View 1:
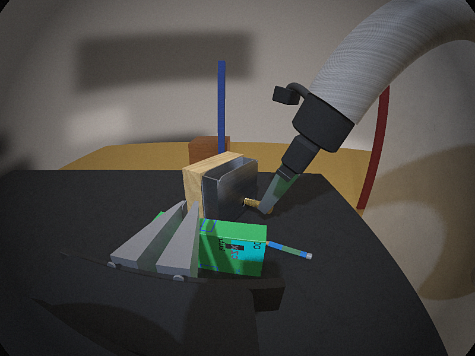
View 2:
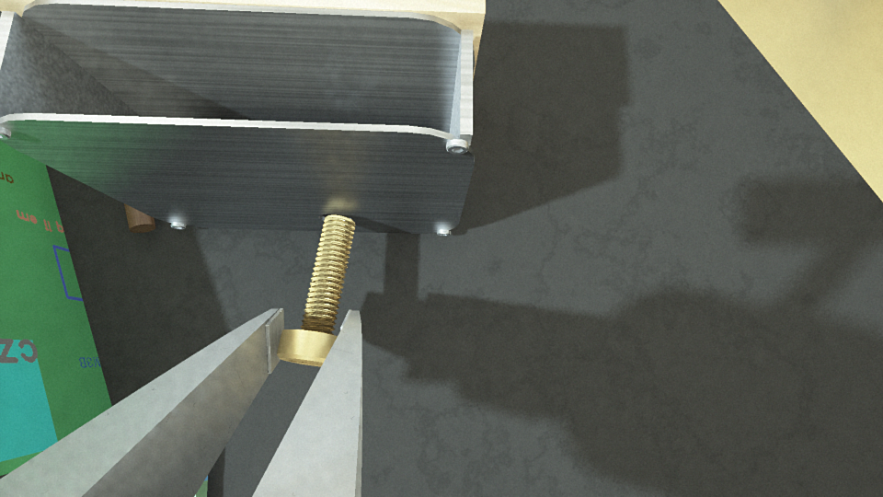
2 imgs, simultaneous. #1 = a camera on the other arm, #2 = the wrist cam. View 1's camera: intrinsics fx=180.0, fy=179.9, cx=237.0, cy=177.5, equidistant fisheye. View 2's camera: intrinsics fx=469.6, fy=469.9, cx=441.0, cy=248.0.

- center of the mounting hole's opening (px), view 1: [243, 203]
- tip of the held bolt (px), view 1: [245, 201]
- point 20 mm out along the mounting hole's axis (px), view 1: [253, 206]
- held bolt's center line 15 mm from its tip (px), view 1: [252, 202]
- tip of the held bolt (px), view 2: [340, 221]
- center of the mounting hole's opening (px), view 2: [335, 218]
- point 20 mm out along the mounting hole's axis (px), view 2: [331, 269]
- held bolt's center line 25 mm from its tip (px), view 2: [327, 284]
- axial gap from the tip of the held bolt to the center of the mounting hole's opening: 2 mm
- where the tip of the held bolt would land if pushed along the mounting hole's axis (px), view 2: [340, 215]
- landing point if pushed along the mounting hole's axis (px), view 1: [244, 200]

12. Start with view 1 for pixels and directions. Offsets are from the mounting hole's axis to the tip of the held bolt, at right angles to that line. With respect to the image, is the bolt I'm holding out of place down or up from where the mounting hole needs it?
up

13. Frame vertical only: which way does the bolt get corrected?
Toward the bottom

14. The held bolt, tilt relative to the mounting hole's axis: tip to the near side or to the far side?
far side

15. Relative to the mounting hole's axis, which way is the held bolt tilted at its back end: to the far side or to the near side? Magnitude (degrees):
9 deg to the near side

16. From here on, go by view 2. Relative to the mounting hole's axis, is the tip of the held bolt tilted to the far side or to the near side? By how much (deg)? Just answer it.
6 deg to the far side

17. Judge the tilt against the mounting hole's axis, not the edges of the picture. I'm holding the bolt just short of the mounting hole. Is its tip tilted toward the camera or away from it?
Away from the camera.

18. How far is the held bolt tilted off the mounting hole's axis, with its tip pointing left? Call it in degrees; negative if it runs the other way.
-7

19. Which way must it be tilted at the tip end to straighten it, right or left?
left
